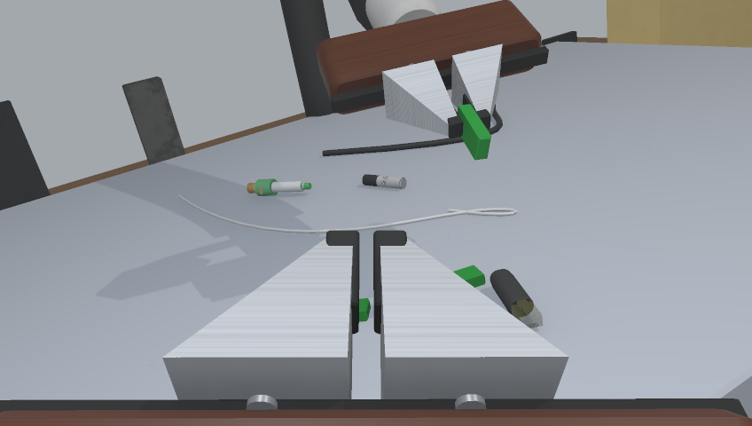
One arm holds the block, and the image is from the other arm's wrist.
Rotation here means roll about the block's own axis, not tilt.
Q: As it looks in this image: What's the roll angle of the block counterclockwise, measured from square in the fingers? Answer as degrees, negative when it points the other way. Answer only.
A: -7
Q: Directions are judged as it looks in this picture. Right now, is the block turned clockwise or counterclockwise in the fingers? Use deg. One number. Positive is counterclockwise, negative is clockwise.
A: -7
